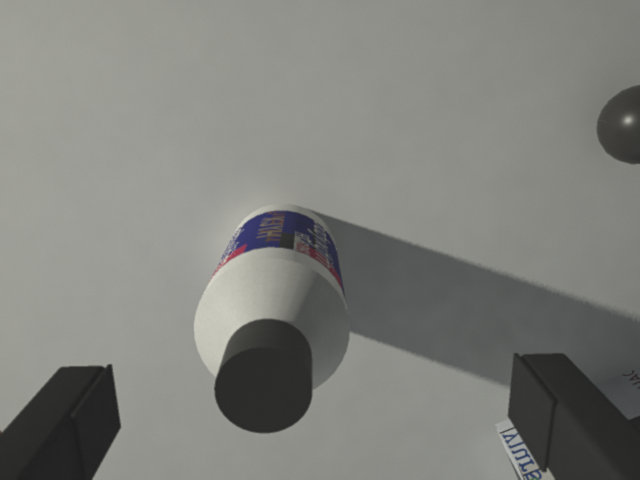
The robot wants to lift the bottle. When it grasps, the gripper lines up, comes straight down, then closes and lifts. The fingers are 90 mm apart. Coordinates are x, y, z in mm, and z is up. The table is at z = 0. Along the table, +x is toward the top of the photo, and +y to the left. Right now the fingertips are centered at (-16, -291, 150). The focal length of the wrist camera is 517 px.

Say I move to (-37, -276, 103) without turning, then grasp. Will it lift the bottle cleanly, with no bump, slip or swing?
Yes.

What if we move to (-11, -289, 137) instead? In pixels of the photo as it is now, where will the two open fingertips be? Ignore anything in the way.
(125, 347) and (484, 337)

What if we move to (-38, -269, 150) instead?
(34, 476) and (411, 464)

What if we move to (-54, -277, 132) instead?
(102, 476) and (422, 466)

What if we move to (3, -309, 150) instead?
(189, 316) and (598, 305)
